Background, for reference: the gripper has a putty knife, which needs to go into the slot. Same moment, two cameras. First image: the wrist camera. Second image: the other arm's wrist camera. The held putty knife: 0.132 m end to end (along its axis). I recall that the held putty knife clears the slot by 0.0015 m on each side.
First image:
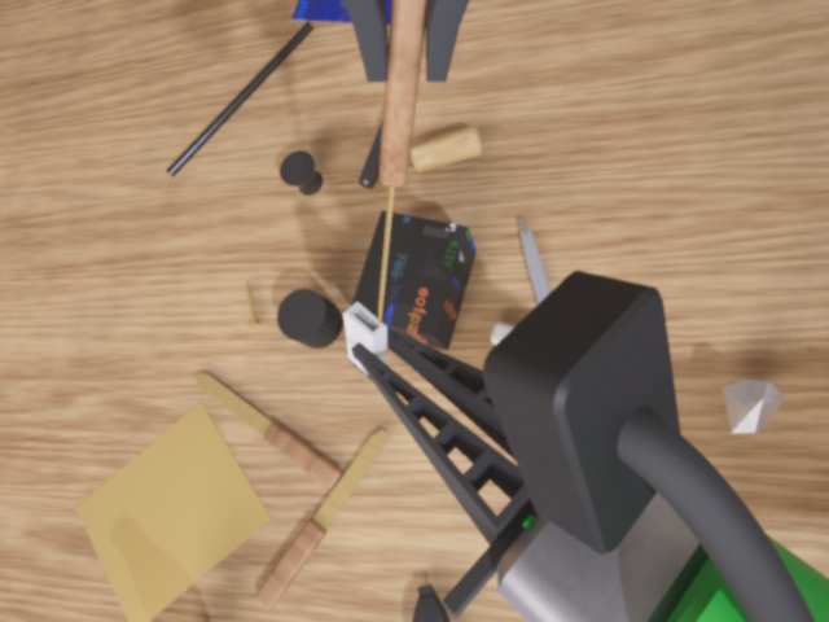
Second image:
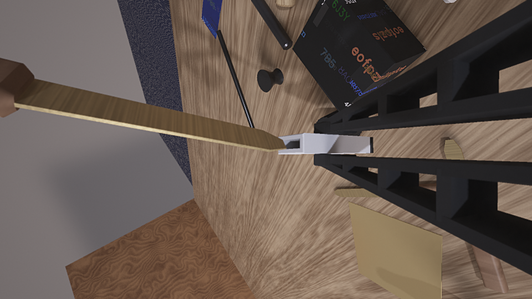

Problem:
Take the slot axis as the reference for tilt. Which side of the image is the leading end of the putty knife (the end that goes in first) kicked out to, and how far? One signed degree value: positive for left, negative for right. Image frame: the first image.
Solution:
4°
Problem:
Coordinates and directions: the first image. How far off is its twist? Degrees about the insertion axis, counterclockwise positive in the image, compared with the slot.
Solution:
-47
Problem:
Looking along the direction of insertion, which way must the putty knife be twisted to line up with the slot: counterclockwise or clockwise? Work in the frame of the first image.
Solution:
counterclockwise
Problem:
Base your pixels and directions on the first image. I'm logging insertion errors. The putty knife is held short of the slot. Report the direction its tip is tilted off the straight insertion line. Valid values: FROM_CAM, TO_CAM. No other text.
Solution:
TO_CAM
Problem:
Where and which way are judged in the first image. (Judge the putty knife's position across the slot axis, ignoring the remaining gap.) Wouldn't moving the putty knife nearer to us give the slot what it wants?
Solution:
No
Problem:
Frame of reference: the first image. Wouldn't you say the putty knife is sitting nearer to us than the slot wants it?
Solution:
Yes
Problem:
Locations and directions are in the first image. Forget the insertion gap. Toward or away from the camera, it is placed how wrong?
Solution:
Too much toward the camera
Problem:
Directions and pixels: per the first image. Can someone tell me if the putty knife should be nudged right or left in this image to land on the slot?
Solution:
It should be nudged left.
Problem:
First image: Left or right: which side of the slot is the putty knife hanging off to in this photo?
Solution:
right
